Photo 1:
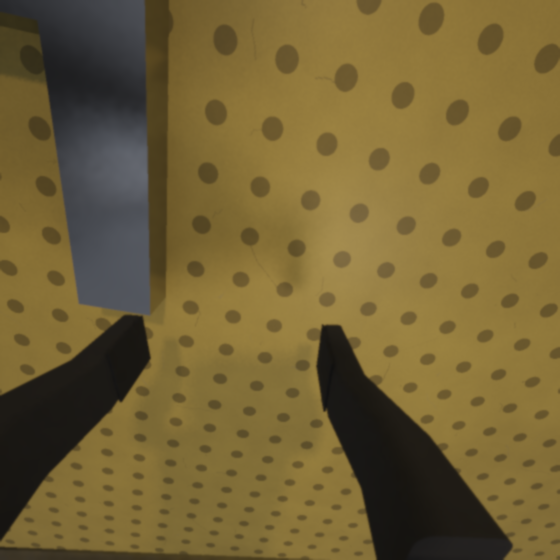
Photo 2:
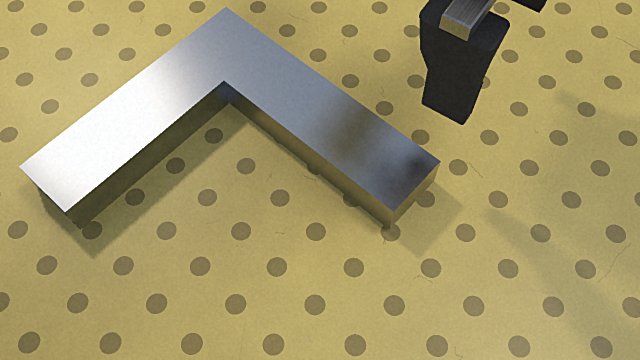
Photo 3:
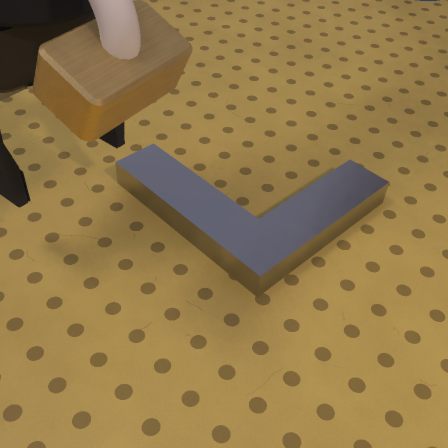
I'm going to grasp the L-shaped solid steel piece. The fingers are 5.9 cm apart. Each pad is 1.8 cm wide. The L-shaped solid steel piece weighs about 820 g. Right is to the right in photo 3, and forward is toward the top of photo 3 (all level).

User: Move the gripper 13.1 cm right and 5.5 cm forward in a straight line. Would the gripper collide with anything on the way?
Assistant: No
